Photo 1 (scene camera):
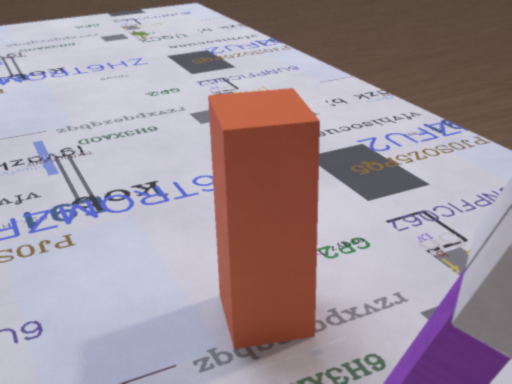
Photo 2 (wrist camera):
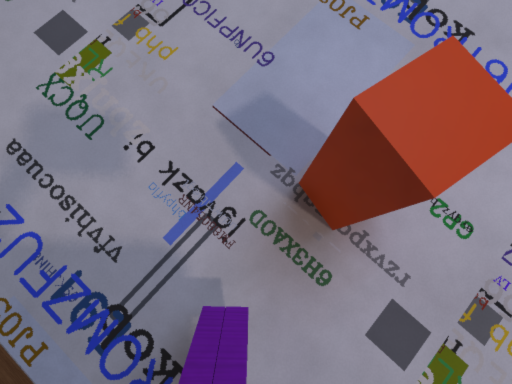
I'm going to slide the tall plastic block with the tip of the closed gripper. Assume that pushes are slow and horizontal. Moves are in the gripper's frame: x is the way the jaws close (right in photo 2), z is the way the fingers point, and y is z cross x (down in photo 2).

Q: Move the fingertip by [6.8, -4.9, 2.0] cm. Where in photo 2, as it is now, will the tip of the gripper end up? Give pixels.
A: [380, 201]

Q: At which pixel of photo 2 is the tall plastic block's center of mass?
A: [373, 164]

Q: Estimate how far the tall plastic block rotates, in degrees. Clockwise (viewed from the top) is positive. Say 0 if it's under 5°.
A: -53

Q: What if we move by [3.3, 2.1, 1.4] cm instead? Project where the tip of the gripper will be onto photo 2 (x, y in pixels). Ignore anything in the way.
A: [298, 346]

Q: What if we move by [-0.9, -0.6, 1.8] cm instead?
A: [209, 287]
